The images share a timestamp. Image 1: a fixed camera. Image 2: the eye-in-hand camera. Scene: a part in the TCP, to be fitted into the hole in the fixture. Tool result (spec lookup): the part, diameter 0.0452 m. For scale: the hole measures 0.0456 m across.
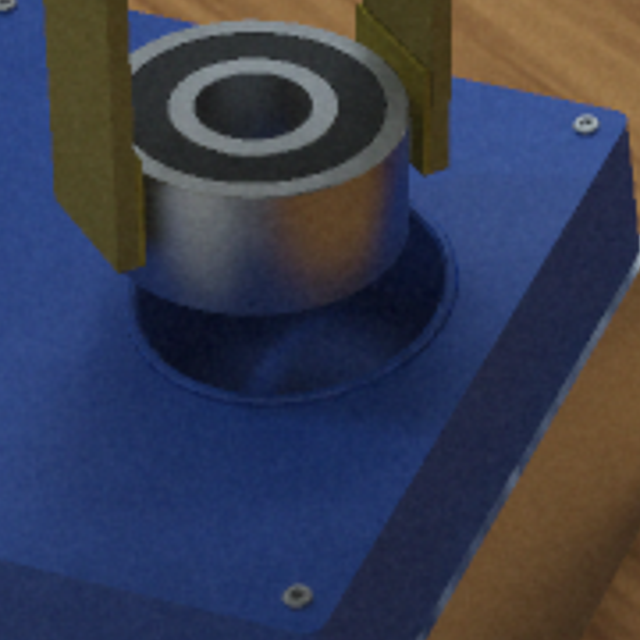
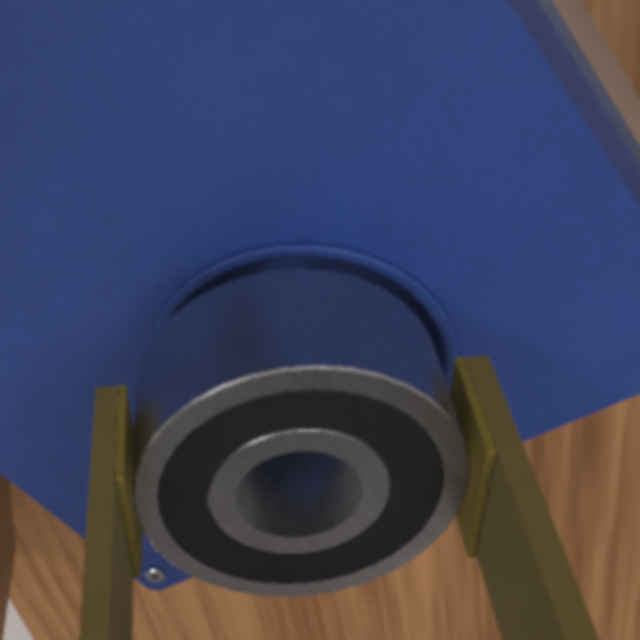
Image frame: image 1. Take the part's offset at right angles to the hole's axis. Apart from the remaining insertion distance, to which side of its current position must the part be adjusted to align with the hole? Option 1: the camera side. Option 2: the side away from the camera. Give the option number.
1
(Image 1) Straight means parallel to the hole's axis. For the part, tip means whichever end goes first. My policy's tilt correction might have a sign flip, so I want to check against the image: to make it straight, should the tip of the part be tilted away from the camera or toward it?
The tip should be tilted away from the camera.
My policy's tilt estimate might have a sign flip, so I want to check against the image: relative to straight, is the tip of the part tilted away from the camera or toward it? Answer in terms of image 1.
The tip is tilted toward the camera.
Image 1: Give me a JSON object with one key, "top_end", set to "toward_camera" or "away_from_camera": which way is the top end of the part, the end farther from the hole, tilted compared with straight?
{"top_end": "away_from_camera"}
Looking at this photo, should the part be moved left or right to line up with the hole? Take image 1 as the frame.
It should be moved right.
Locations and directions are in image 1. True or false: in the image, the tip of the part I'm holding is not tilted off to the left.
False
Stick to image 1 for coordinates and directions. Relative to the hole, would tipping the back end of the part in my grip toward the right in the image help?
No
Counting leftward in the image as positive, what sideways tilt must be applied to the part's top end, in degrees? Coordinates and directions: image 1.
8°
